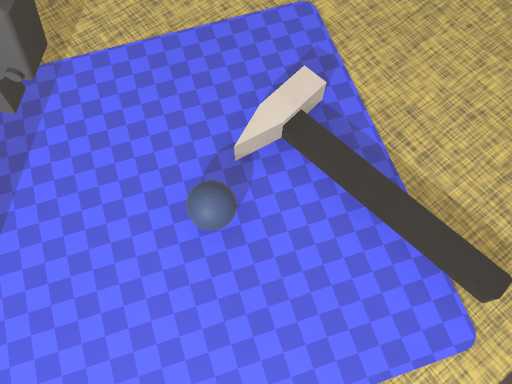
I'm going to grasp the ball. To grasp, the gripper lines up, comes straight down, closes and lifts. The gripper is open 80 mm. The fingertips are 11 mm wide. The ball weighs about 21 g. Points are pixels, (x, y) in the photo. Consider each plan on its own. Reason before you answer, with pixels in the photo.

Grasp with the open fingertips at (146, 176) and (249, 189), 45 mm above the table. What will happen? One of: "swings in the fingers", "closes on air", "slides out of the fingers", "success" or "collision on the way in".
Way in: clear.
Between the pads: nothing. They close 4 mm short of it.
Answer: closes on air

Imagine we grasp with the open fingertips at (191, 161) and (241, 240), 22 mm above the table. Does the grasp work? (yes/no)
Way in: clear.
The fingers overlap it by 19 mm from their tips.
Width at the pads: 39 mm
Once gripped, the pads press on it about 10° from head-on.
Weight: about 21 g
Center of mass: (211, 205), 5 mm horizontally from the middle of where it's gripped
The pads can hold that.
Answer: yes
